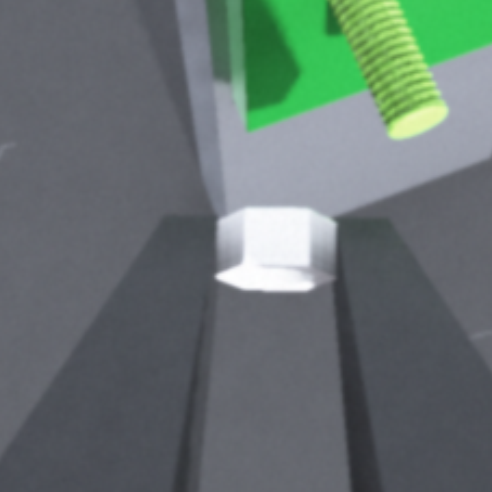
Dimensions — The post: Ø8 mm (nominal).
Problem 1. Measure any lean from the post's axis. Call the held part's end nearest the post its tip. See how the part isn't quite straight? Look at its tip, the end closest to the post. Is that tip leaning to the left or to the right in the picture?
Right
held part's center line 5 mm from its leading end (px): (276, 262)
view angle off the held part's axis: 75 degrees
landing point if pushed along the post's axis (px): (264, 191)
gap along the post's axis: 4.1 mm
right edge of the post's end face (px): (447, 111)
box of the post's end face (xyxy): [389, 108, 447, 138]
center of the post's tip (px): (418, 123)
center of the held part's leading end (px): (276, 221)
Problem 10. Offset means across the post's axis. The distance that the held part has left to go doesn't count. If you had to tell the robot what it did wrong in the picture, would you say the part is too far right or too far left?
I'd say it's too far left.
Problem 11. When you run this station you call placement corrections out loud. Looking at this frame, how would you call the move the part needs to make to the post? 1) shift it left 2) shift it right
2
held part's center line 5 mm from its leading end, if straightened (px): (291, 259)
